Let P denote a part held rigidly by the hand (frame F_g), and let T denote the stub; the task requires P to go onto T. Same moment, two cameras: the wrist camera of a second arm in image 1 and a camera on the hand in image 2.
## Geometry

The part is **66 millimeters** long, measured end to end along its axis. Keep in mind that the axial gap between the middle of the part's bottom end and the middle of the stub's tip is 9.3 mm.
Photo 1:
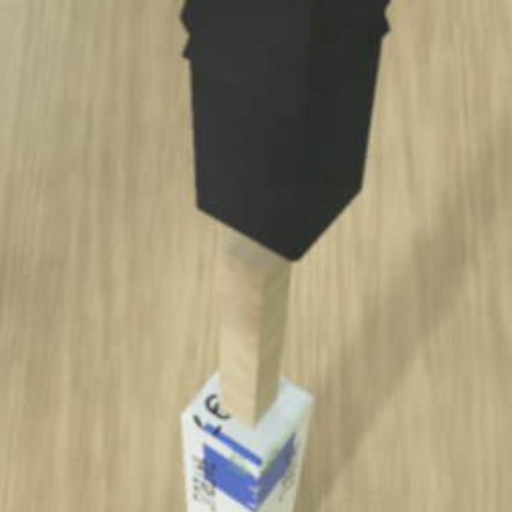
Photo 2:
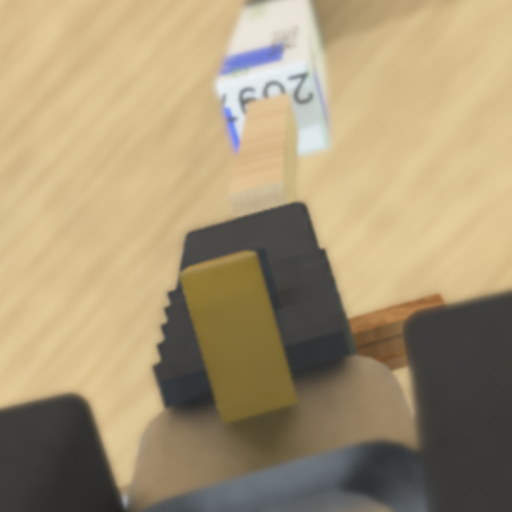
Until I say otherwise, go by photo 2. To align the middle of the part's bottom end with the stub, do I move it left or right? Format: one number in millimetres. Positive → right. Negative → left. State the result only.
-0.5
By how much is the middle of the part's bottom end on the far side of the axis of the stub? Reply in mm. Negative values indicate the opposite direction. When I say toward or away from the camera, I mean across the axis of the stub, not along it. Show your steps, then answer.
Photo 2: leading end at x=260, y=274, stub at x=262, y=213
Photo 1: leading end at x=279, y=198, stub at x=257, y=241
Let g be the gap along the axis, d the offset away from photo 2's camera, and s the offset to the right in photo 2
s ≈ 0.5 mm
In photo 2 it looks 5.2 mm out along the axis: 0.34 g + 0.94 d - 0.01 s = 5.2
In photo 1 it looks 3.8 mm out along the axis: 0.54 g - 0.68 d + 0.5 s = 3.8
Solving: g = 9.3 mm, d = 2.2 mm
Answer: 2.2
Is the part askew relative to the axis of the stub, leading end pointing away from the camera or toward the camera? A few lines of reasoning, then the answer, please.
Leading end at x=260, y=274
30 mm back along its center line: x=273, y=420
If it were straight, that would be at x=239, y=471
The difference has a component of 51.7 px toward the camera
At about 15.21 px/mm, that's 51.7 / 15.21 = 3.4 mm
Its tail end leans asin(3.4 / 30) = 7° that way, so its leading end points away from the camera
Answer: away
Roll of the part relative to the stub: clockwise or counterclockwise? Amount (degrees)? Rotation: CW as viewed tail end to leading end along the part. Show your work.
Across its leading end, its midline runs from x=199, y=291 to x=321, y=257
Matched to the stub, that would run from x=199, y=291 to x=321, y=257
So it's rolled about 0°
Answer: 0°
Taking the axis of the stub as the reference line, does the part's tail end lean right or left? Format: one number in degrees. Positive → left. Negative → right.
-3
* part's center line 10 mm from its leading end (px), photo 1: x=283, y=111
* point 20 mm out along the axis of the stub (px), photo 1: x=266, y=101
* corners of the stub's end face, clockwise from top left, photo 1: x=251, y=208, x=295, y=236, x=264, y=274, x=219, y=246
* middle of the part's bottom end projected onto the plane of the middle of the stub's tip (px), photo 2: x=264, y=235
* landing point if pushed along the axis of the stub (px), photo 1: x=274, y=256
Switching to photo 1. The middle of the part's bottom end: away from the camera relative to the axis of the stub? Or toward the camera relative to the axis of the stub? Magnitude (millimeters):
1.5 mm toward
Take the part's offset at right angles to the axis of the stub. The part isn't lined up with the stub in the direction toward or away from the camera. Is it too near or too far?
Too near
